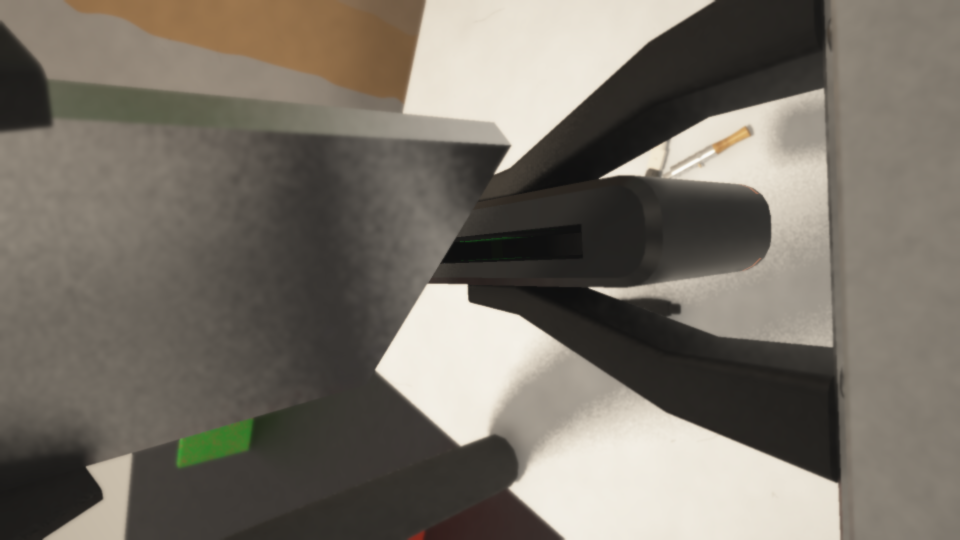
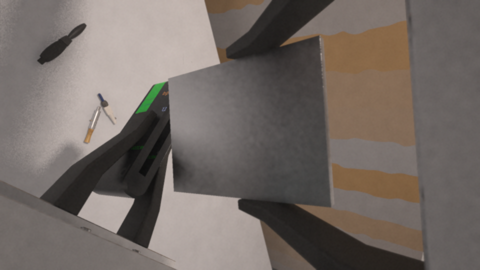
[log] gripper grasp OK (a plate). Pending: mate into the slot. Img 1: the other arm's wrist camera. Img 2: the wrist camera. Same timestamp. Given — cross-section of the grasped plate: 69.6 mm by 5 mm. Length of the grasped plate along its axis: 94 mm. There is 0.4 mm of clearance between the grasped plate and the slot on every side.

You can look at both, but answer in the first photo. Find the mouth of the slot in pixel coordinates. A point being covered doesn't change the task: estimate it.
(460, 249)
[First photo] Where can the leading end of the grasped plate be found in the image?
(416, 283)
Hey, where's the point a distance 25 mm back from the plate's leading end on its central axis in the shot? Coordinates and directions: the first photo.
(280, 304)
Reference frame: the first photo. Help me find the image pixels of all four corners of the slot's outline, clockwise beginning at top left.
(386, 244), (581, 223), (583, 258), (388, 265)
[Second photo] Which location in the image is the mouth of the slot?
(166, 130)
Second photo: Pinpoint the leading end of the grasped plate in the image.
(173, 134)
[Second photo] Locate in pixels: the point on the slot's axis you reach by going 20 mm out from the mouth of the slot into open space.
(188, 128)
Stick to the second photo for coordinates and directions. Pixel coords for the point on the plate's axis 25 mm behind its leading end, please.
(203, 132)
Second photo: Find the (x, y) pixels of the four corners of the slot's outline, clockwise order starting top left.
(184, 92), (188, 97), (145, 177), (138, 172)
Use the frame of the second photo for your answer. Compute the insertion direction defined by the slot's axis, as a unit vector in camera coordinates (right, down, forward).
[-0.86, 0.06, 0.51]
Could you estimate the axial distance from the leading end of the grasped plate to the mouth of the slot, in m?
0.017
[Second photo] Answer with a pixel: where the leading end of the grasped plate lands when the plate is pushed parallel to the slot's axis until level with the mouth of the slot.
(154, 136)
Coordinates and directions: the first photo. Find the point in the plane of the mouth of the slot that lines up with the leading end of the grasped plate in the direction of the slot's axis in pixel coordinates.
(489, 276)
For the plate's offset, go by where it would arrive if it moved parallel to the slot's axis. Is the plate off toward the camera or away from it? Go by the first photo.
toward
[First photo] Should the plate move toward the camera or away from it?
away
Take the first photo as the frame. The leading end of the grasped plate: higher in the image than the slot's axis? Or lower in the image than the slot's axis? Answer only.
Lower
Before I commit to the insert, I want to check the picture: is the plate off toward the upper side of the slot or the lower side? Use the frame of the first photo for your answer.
It's off toward the lower side in the picture.
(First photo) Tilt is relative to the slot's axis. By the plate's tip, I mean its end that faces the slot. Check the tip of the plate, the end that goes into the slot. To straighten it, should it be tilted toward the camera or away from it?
Toward the camera
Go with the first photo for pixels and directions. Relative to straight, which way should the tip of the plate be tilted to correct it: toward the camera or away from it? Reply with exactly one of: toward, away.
toward
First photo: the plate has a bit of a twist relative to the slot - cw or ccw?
ccw
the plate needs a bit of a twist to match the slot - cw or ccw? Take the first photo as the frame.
cw
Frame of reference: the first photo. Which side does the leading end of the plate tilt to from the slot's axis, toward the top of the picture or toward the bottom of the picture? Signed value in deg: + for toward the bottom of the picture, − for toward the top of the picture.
-3.1
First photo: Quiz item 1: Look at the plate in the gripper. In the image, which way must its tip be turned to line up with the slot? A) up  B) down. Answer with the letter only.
B
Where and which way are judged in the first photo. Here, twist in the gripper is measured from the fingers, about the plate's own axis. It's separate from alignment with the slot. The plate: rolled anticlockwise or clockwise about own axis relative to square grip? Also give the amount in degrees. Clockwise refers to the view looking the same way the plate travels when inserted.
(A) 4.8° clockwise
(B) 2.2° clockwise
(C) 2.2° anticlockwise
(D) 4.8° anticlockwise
B
